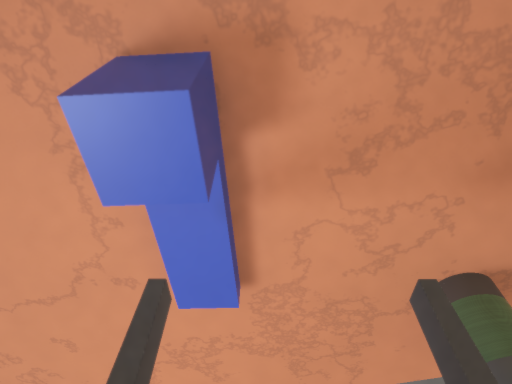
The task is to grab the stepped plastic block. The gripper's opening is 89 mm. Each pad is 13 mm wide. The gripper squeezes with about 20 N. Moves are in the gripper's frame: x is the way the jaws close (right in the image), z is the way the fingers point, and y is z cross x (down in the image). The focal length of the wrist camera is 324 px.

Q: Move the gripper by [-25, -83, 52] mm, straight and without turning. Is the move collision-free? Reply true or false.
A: false
